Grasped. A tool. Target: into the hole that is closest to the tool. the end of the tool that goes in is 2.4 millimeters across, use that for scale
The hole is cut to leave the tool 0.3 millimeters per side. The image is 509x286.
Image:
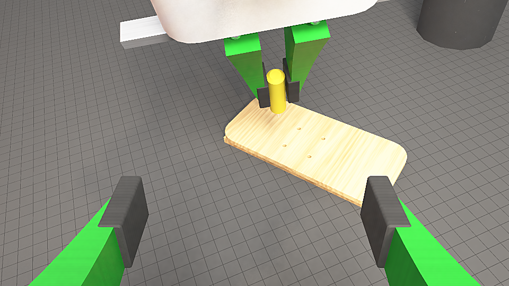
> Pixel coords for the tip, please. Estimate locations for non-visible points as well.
(278, 118)
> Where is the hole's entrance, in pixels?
(284, 145)
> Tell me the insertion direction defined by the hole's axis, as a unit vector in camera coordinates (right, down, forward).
[0.08, 0.69, 0.72]
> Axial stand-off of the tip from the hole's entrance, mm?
29 mm
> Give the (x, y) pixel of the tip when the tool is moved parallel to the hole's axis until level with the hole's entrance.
(280, 146)
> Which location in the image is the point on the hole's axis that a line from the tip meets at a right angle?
(283, 116)
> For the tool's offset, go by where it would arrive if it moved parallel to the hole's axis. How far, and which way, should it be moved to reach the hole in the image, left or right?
3 mm right
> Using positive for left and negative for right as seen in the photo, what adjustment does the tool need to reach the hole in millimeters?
-3 mm
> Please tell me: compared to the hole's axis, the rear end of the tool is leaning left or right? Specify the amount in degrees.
0.9° left
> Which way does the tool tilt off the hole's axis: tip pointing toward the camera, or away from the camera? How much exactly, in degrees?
19.1° away
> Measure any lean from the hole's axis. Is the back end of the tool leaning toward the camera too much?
Yes
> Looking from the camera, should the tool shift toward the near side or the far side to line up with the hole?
Far side
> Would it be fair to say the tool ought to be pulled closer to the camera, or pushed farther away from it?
pushed
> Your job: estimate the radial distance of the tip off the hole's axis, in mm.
4
